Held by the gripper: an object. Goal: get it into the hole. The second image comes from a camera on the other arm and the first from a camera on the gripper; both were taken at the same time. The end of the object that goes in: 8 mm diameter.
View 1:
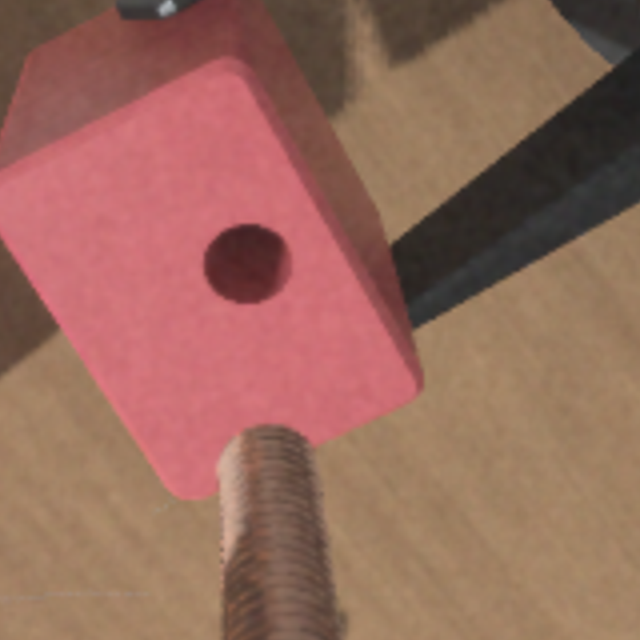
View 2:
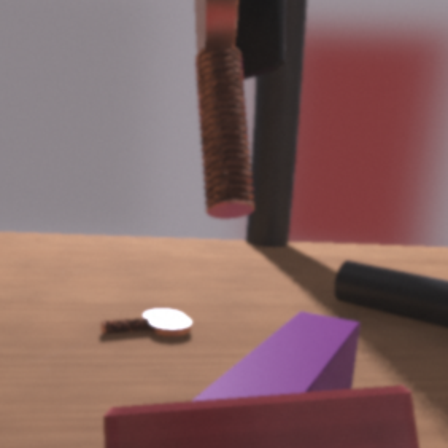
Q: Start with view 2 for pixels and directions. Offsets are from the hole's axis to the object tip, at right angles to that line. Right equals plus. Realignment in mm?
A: 2.6 mm
